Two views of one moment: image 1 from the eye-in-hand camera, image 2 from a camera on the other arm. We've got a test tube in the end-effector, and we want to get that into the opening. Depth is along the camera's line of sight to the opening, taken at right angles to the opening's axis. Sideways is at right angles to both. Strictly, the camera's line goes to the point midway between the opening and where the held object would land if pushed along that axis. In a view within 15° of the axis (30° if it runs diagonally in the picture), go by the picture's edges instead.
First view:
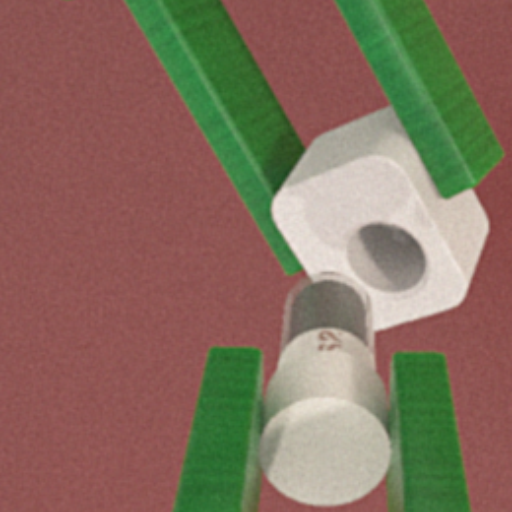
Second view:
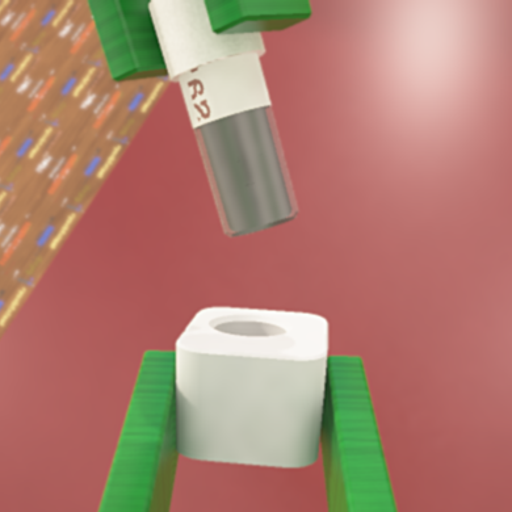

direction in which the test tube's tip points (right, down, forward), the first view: [-0.03, -0.50, 0.87]
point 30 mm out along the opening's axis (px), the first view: (342, 349)
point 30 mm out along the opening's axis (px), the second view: (256, 191)
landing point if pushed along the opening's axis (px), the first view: (362, 243)
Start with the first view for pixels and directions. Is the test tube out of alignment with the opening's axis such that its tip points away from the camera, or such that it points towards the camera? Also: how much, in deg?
away, 15 deg
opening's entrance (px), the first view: (384, 261)
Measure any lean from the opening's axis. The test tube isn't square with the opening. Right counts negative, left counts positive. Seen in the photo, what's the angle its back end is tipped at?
-12°
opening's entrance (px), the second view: (250, 324)
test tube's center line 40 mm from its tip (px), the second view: (207, 28)
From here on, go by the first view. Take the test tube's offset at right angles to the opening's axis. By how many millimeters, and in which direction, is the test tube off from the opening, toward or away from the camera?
1.7 mm toward the camera
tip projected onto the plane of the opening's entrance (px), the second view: (257, 331)
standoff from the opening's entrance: 23.3 mm
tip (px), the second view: (262, 226)
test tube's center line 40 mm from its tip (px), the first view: (325, 428)
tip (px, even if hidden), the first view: (328, 308)
